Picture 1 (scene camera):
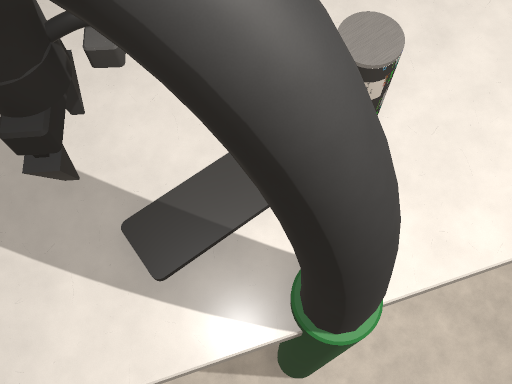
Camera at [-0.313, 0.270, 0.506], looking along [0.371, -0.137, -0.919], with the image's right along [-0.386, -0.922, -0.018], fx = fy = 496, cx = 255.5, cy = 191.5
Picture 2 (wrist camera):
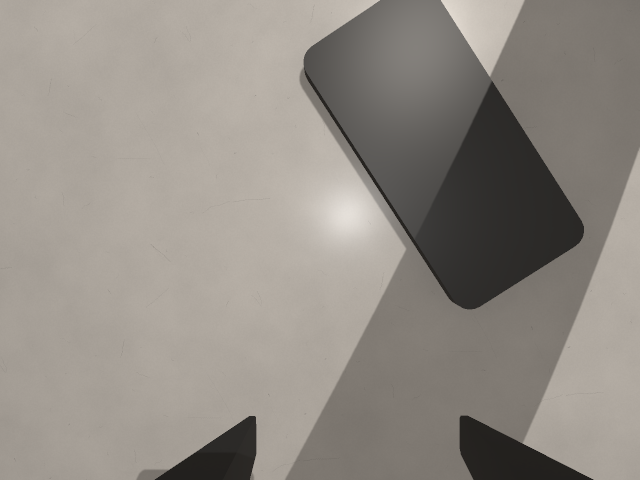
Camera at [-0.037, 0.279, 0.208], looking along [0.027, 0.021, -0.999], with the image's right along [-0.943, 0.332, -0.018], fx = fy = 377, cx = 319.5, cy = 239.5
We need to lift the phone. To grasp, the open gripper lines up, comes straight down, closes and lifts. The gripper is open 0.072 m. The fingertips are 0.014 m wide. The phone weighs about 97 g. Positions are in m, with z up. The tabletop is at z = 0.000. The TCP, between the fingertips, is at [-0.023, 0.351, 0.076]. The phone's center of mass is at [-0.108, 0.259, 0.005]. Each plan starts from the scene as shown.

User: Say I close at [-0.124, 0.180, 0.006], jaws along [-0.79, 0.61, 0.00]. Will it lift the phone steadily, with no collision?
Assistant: No

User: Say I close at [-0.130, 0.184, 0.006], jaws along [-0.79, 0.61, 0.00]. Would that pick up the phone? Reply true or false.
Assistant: false
